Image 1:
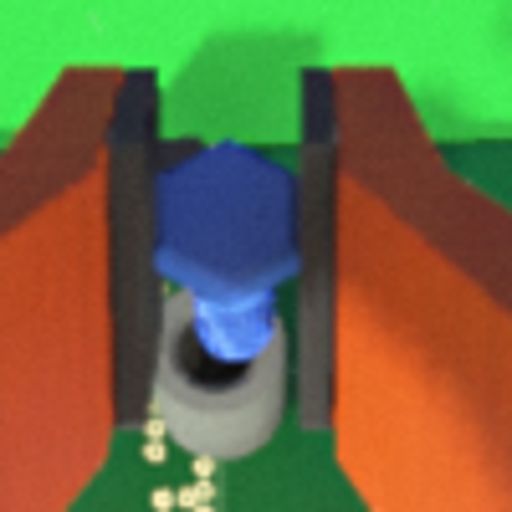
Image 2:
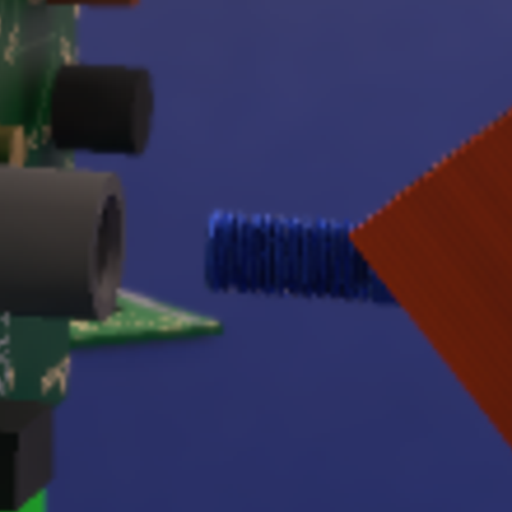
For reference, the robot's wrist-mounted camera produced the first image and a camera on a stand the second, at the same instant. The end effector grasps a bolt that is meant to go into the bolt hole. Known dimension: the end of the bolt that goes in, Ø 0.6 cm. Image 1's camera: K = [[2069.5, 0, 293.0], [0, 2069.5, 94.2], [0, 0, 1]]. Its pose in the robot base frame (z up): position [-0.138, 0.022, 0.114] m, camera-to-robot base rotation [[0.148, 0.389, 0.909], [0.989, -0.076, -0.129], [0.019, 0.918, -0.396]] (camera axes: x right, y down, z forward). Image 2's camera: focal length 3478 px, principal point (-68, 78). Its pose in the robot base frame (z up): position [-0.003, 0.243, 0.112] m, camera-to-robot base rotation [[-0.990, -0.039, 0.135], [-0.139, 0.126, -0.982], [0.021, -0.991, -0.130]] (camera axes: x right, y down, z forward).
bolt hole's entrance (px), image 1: (215, 346)
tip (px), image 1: (236, 323)
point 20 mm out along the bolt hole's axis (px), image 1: (206, 265)
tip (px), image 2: (212, 251)
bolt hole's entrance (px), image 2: (108, 247)
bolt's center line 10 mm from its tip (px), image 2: (350, 261)
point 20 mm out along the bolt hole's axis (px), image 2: (381, 267)
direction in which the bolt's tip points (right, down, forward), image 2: [-0.96, -0.06, 0.28]
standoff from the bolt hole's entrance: 8 mm
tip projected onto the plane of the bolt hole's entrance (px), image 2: (103, 243)
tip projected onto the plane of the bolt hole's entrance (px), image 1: (239, 353)
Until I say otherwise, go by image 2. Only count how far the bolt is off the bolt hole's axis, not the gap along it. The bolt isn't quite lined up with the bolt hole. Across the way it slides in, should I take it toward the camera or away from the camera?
away
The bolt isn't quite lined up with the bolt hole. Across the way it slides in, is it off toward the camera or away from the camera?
toward
